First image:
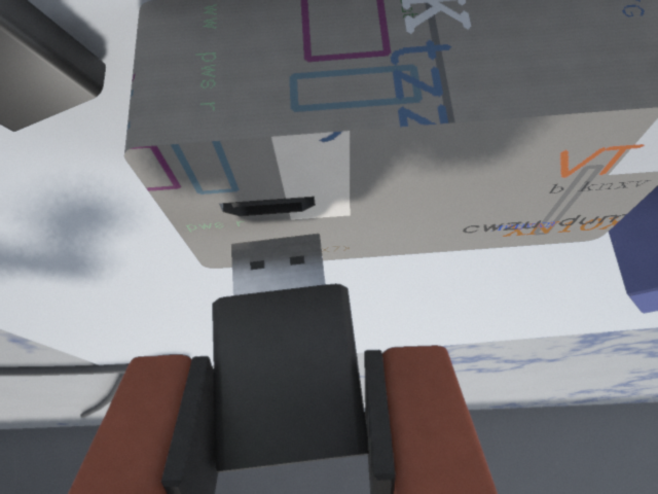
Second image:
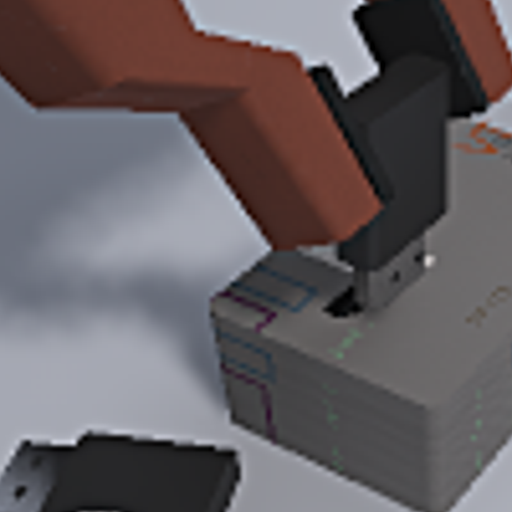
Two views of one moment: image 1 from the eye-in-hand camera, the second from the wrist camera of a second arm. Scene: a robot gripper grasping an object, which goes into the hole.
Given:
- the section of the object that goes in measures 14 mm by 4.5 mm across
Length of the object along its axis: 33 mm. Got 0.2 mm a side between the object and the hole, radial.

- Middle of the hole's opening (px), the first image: (268, 207)
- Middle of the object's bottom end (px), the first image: (277, 243)
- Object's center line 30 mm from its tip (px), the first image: (292, 440)
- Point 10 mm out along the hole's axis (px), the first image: (269, 268)
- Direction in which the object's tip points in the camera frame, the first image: [-0.11, -0.91, 0.39]
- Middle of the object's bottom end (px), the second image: (395, 284)
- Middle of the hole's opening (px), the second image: (362, 291)
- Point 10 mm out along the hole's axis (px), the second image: (358, 239)
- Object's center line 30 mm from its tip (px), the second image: (391, 106)
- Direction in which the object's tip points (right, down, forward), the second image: [-0.07, 0.75, 0.66]
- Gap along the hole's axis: 4 mm
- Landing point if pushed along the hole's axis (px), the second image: (396, 302)
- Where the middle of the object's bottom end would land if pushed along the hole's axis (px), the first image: (276, 223)
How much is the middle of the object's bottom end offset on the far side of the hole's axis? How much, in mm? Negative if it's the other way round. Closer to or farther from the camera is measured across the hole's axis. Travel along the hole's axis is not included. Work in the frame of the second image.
-3
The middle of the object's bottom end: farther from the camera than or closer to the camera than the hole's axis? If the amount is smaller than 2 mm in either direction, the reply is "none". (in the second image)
Closer
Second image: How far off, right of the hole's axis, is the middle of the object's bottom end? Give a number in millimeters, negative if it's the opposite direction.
5
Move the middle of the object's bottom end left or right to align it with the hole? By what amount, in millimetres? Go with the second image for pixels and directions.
Left, 5 mm
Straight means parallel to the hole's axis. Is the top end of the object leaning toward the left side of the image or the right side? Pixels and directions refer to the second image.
Right side
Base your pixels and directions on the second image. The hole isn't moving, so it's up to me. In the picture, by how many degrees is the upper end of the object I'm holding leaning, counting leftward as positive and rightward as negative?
-2°
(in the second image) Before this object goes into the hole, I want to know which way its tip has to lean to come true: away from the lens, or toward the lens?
Away from the lens
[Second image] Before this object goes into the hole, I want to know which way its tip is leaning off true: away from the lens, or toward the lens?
Toward the lens
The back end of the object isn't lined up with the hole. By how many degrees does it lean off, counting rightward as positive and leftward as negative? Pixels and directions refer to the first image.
+3°
